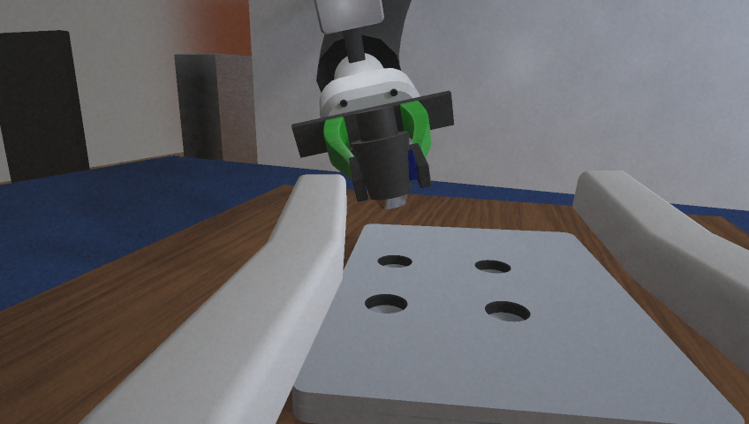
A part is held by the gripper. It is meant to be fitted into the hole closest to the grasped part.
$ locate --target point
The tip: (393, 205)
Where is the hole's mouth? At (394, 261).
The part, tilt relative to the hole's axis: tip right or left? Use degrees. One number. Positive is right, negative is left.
+12

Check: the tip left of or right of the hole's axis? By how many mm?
1.5 mm left

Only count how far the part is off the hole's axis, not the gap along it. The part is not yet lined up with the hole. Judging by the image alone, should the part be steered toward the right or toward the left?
Toward the right

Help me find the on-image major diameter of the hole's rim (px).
32

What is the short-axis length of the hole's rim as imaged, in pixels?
12

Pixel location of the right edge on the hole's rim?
(410, 261)

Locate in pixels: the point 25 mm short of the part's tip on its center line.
(384, 160)

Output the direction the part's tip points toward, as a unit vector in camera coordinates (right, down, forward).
[0.20, 0.95, 0.23]

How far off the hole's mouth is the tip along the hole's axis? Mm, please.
33.0 mm

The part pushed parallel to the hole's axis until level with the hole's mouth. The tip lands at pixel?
(392, 262)
